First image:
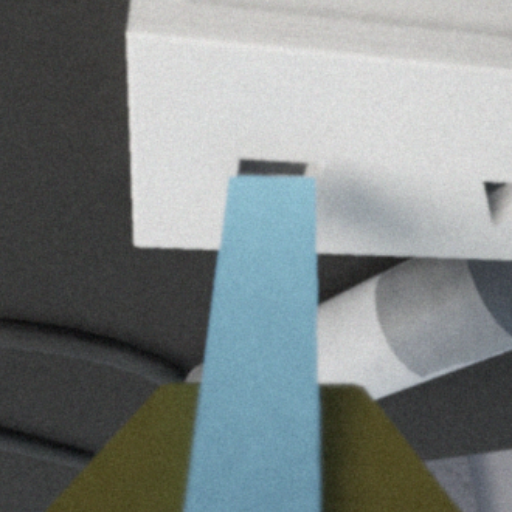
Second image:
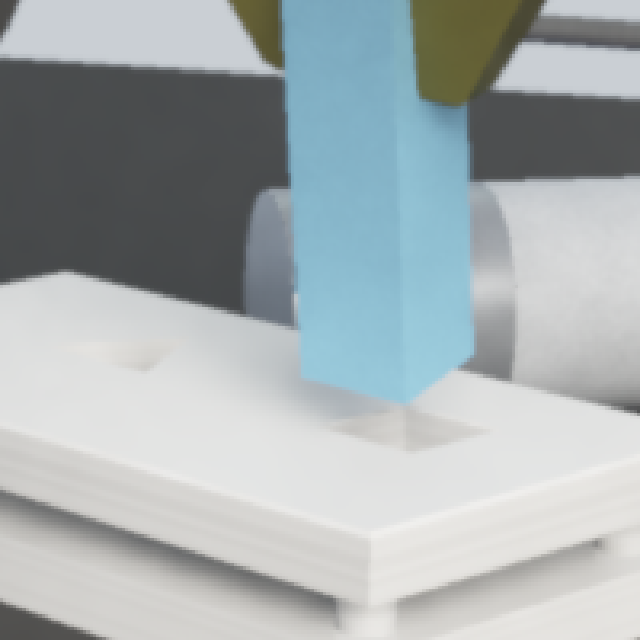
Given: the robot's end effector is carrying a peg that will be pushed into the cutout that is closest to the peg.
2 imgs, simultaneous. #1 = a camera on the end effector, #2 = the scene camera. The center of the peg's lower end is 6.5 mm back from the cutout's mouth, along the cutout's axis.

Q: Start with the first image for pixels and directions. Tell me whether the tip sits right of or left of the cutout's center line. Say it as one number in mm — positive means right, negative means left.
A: -0.4
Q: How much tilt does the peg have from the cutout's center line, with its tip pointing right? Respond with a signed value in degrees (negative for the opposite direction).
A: +4
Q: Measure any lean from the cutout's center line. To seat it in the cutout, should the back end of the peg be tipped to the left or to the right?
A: right
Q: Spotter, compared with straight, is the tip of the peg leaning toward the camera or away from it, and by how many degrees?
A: Away from the camera, 12°
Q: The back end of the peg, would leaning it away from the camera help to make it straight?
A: Yes
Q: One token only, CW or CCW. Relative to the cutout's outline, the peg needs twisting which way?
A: CW
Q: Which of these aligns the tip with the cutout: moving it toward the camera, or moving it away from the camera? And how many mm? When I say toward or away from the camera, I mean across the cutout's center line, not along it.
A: away, 4.4 mm
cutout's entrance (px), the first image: (275, 185)
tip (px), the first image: (273, 207)
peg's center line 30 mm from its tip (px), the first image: (261, 427)
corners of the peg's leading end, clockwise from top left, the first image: (228, 176), (315, 177), (314, 236), (234, 236)
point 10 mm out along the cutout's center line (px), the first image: (278, 248)
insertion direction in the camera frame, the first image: [-0.07, -0.82, 0.57]
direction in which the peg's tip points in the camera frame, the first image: [-0.01, -0.68, 0.73]
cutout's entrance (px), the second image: (408, 427)
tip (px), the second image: (387, 365)
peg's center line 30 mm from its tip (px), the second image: (374, 37)
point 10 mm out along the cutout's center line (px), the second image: (411, 316)
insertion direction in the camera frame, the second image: [0.00, 0.96, 0.27]
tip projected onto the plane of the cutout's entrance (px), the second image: (385, 439)
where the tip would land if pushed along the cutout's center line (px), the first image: (271, 167)
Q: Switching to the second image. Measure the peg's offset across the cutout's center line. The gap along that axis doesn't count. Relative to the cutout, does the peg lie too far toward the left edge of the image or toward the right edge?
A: It lies too far toward the left edge.
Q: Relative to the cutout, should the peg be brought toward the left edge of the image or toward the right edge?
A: It should be brought toward the right edge.
